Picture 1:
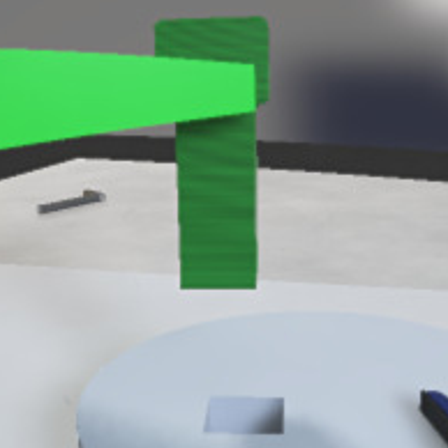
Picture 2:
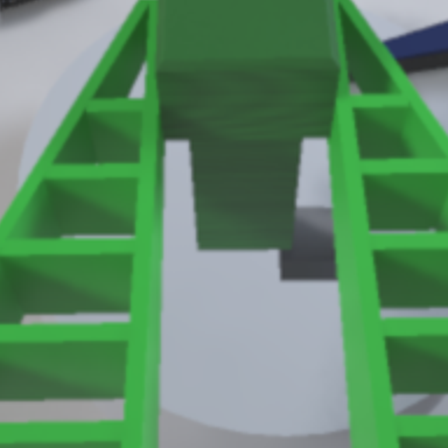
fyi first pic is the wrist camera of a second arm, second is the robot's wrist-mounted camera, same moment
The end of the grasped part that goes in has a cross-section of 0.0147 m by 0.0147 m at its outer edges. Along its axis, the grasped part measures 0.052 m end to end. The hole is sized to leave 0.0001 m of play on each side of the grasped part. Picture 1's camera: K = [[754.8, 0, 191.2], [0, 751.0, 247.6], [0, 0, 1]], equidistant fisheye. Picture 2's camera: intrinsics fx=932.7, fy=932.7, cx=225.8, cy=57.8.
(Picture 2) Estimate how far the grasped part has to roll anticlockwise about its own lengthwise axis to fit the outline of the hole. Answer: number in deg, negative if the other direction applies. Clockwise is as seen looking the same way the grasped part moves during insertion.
0.0

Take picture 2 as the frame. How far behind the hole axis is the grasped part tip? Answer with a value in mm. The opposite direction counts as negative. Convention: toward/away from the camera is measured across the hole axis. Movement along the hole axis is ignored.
-9.0
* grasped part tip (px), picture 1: x=221, y=279
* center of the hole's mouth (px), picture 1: x=244, y=414
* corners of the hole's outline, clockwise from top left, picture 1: x=209, y=396, x=283, y=397, x=283, y=434, x=202, y=433
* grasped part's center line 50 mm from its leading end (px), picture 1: x=215, y=29
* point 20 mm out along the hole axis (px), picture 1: x=244, y=319
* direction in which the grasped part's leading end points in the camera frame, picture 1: [0.03, 0.98, 0.21]
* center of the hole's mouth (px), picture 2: x=318, y=243
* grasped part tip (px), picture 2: x=243, y=208
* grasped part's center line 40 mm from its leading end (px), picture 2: x=244, y=55
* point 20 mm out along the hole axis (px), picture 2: x=334, y=188
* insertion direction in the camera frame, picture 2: [-0.06, 0.61, 0.79]
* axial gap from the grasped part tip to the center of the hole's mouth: 22.4 mm
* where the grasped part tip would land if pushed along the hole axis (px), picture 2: x=234, y=269
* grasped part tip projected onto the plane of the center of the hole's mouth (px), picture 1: x=223, y=378

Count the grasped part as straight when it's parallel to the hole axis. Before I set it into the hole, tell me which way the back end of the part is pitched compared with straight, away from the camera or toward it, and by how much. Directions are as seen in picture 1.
Away from the camera by 3.8°

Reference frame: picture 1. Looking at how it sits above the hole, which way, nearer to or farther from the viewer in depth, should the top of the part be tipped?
Toward the viewer
